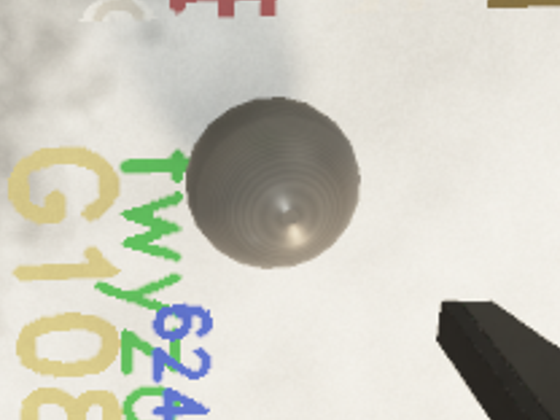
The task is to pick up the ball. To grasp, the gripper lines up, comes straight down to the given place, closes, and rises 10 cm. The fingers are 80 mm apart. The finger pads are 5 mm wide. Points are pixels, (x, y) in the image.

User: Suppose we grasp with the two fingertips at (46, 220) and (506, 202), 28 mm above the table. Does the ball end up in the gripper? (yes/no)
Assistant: no
